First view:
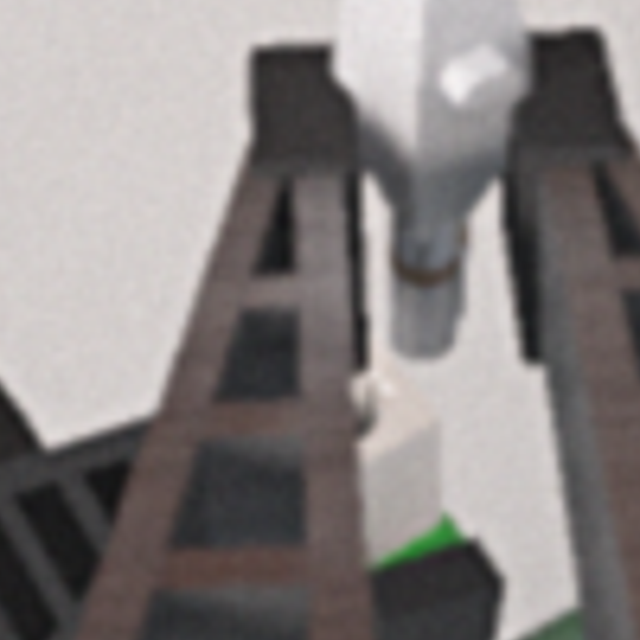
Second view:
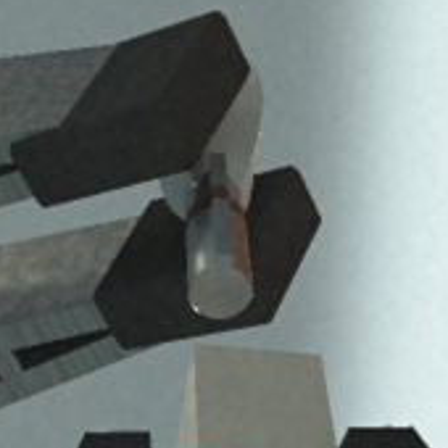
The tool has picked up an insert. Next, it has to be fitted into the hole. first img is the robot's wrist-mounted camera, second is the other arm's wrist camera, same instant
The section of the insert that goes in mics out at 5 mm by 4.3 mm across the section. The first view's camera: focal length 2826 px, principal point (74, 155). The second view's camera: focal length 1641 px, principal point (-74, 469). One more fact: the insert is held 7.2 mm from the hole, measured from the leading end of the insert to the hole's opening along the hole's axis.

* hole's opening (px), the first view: (342, 409)
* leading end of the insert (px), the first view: (421, 334)
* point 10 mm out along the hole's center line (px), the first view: (338, 325)
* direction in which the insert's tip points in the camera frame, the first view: [0.08, 0.60, 0.80]
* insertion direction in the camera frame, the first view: [0.10, 0.59, 0.80]
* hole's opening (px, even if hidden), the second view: (245, 411)
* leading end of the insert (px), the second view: (220, 292)
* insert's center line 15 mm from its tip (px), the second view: (213, 192)
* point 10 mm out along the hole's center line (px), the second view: (238, 334)
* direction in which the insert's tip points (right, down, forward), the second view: [-0.11, 0.59, -0.80]
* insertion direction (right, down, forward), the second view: [-0.11, 0.57, -0.81]
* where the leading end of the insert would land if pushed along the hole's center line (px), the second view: (224, 346)
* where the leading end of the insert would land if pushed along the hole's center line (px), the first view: (421, 395)
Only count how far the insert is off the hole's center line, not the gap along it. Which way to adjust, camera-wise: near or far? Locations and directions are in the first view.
Near.
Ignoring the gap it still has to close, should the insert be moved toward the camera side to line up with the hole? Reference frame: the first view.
Yes
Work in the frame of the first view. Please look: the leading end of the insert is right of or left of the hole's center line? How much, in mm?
5.1 mm right
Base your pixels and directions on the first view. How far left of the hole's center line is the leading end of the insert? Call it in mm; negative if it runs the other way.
-5.1
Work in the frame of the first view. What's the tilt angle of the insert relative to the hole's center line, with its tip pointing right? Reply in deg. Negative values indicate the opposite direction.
-1
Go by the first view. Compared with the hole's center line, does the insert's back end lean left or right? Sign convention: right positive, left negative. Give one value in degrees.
1
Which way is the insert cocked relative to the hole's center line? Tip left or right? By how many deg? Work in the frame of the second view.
0°
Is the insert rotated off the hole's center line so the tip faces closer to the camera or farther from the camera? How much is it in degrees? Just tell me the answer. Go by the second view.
1° farther
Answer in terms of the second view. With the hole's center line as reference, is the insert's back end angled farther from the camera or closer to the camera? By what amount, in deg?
1° closer
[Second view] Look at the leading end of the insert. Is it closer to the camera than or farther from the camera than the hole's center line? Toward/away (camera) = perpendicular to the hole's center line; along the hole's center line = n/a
closer
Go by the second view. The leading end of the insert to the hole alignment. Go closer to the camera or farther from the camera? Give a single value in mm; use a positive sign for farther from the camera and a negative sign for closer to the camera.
5.1
